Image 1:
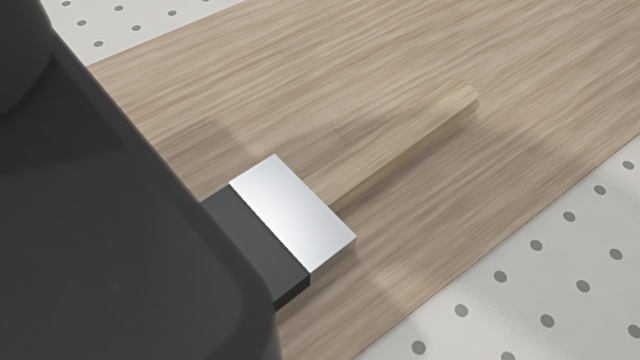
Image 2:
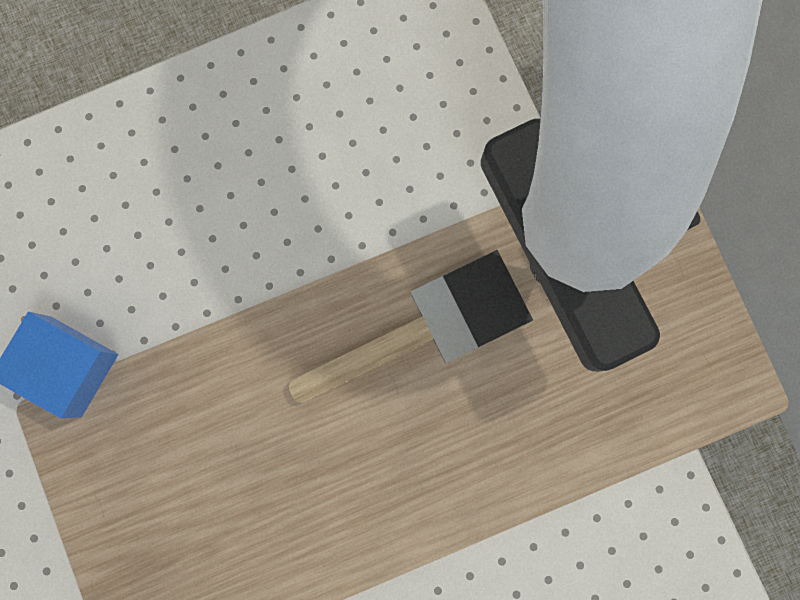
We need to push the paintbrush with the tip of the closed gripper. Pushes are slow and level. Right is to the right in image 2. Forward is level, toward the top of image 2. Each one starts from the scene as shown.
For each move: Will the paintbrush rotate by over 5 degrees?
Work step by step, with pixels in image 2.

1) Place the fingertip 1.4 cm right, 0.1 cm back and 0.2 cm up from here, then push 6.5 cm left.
Center of mass: (431, 326)
Path: (555, 274) to (467, 274)
Looking along the push, its line passes 3.8 cm right of the center of mass.
Pushing on the right turns it counterclockwise.
Answer: Yes

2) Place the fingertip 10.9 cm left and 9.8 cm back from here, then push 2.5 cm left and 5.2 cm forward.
Center of mass: (431, 326)
Path: (387, 408) to (352, 336)
Looking along the push, its line passes 5.5 cm left of the center of mass.
Pushing on the left turns it clockwise.
Answer: Yes

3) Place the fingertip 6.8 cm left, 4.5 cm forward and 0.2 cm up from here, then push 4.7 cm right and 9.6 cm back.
Center of mass: (431, 326)
Path: (442, 213) to (508, 343)
Looking along the push, its line passes 4.5 cm left of the center of mass.
Pushing on the left turns it clockwise.
Answer: Yes
